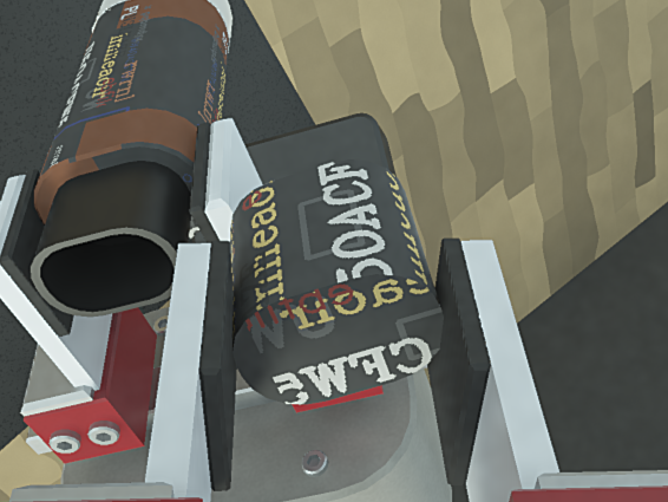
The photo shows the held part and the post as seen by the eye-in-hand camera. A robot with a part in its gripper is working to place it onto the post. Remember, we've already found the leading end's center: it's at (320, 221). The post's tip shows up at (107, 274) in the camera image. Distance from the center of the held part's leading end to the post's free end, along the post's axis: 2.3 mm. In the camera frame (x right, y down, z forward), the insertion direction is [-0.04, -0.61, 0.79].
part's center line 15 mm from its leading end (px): (331, 290)
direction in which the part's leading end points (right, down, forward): [-0.10, -0.57, 0.82]
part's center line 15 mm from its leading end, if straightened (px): (324, 295)
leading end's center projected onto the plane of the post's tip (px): (319, 211)
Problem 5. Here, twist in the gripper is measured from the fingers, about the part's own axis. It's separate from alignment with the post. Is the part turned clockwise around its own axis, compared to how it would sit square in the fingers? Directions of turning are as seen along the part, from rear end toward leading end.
no
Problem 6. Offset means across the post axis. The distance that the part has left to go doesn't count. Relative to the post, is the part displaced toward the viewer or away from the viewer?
Toward the viewer
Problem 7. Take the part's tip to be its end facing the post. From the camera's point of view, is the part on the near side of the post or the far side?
The near side.
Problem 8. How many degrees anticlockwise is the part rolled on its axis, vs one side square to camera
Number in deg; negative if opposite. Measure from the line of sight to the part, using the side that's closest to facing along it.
10
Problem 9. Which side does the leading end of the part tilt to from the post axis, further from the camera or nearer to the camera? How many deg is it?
further, 3 deg
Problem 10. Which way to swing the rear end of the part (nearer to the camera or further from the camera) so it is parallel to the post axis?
further
